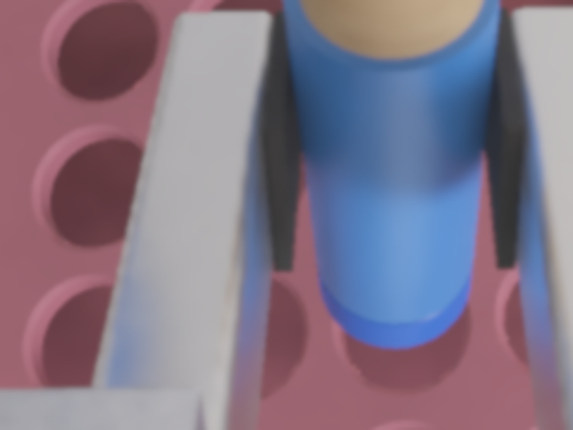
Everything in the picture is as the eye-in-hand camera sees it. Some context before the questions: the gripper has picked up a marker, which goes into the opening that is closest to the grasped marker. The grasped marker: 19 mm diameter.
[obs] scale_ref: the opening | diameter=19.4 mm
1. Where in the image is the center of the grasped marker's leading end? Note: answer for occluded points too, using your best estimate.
(394, 279)
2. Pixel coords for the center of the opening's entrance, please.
(401, 323)
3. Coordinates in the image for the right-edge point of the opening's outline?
(464, 322)
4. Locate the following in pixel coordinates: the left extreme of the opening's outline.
(338, 325)
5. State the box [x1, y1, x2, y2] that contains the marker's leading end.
[327, 219, 462, 342]
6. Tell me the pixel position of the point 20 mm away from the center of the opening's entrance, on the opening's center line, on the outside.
(377, 302)
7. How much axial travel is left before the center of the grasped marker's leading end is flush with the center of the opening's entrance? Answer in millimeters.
Unclear from nearly end-on: roughly 22 to 44 mm. A side view would settle it.
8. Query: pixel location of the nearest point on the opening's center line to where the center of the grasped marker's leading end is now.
(355, 281)
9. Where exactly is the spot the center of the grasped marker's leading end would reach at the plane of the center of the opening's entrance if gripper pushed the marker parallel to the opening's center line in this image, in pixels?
(433, 322)
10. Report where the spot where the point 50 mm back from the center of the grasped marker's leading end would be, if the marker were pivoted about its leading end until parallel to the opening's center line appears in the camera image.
(304, 180)
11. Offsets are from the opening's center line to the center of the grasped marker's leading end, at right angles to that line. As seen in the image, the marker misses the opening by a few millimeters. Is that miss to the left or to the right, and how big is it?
To the right, 5.0 mm
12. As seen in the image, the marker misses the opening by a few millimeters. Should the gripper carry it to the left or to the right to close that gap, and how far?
To the left, 5.0 mm
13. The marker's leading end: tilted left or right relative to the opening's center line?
left
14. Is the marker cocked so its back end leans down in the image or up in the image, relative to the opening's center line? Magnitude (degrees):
up, 14°
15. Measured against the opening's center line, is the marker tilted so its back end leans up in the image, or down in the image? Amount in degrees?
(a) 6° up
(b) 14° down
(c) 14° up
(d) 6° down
c
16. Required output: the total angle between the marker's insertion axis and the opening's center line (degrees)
17°
